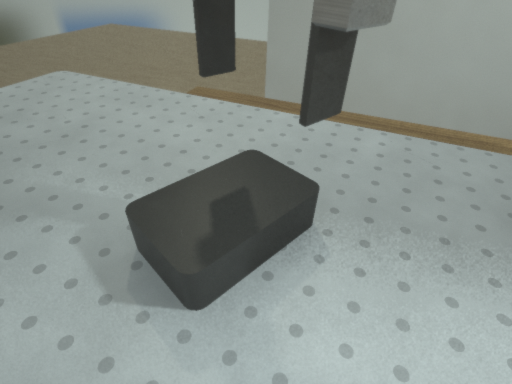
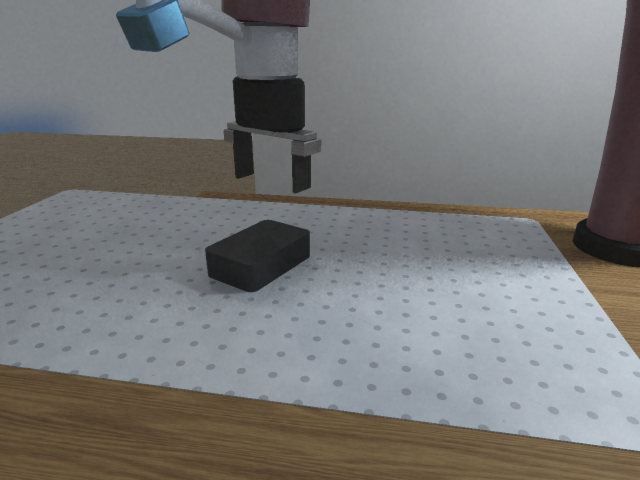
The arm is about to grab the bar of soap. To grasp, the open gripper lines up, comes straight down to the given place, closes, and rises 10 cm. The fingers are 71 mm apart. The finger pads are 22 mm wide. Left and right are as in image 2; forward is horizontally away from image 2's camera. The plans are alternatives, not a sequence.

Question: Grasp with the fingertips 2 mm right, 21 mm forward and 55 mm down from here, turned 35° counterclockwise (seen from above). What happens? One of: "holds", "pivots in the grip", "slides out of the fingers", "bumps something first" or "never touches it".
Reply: slides out of the fingers

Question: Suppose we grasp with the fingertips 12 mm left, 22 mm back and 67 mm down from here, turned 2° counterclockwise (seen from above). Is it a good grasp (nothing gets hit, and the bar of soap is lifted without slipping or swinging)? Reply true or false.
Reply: true

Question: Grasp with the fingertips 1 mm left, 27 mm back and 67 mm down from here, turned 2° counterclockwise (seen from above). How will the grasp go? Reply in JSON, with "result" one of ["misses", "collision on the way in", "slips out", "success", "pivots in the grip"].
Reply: {"result": "collision on the way in"}
